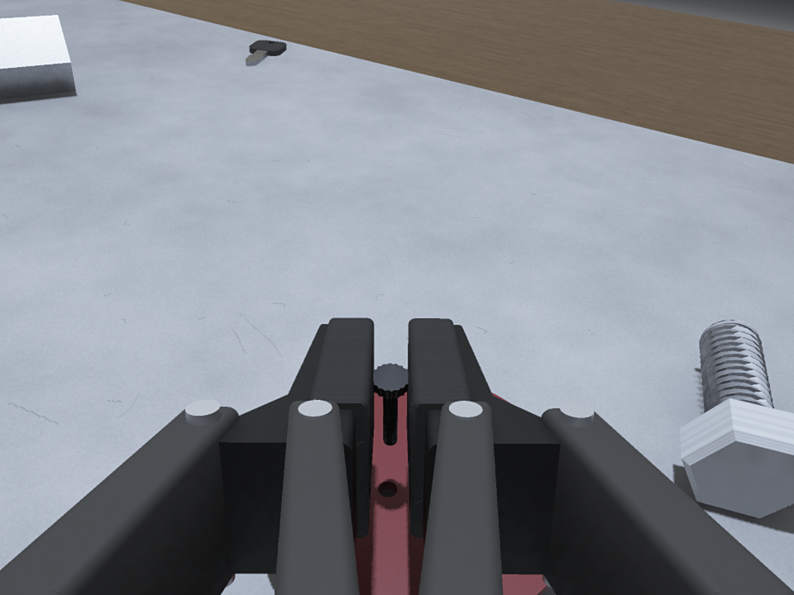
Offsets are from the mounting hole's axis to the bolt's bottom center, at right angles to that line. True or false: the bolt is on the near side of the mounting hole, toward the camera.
False

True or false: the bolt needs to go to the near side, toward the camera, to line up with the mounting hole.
True

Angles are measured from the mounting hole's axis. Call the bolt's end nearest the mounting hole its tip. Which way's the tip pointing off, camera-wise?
Away from the camera.

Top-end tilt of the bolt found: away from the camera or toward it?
The top end is tilted 4° toward the camera.

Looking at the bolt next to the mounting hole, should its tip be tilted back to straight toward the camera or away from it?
Its tip should be tilted back toward the camera.

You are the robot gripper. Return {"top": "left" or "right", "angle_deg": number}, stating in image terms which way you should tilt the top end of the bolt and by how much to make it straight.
{"top": "right", "angle_deg": 2}
